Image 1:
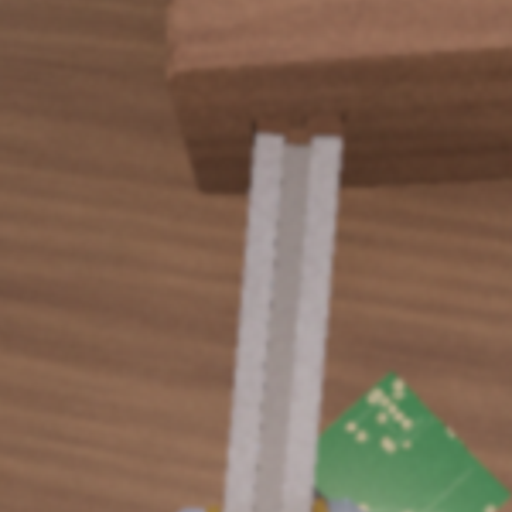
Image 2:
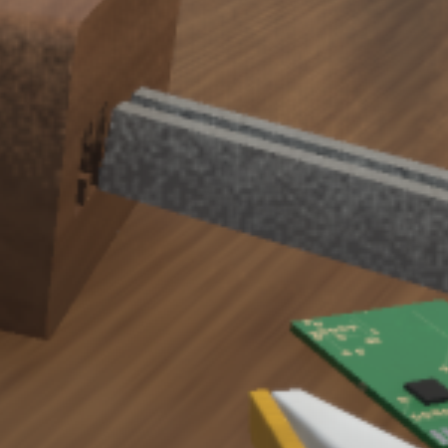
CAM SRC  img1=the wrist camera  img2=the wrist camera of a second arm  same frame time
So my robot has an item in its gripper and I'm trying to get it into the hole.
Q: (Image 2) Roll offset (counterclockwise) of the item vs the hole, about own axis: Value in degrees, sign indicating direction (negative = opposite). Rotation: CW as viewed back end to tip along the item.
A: -2
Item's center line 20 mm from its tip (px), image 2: (250, 174)
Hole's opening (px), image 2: (91, 159)
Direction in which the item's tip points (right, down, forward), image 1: [0.09, -1.00, 0.04]
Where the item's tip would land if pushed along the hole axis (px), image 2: (94, 133)
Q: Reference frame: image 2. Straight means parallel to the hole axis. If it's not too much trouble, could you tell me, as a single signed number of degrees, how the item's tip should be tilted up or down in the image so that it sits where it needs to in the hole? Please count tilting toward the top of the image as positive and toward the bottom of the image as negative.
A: -6°
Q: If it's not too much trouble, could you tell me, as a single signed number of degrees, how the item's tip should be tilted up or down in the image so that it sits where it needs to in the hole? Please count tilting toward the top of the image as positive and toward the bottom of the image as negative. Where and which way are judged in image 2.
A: -6°
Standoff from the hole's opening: 4 mm
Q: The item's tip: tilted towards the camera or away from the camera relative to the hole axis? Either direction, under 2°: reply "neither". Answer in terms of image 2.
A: Away
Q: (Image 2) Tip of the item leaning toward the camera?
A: No
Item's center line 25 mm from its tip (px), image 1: (284, 312)
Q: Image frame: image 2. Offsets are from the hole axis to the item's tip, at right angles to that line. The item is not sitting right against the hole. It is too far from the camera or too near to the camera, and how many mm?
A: Too near to the camera, by 1 mm.
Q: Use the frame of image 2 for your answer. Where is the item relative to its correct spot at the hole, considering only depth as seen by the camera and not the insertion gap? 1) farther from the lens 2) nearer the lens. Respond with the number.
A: 2
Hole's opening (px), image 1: (298, 136)
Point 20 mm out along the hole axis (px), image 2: (225, 183)
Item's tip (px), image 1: (298, 148)
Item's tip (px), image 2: (118, 137)
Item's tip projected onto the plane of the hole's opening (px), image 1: (297, 125)
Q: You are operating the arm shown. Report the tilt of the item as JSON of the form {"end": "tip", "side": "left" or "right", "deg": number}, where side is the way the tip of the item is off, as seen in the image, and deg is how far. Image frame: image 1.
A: {"end": "tip", "side": "right", "deg": 6}
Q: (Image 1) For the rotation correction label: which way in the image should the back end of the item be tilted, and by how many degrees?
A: Right, 6°
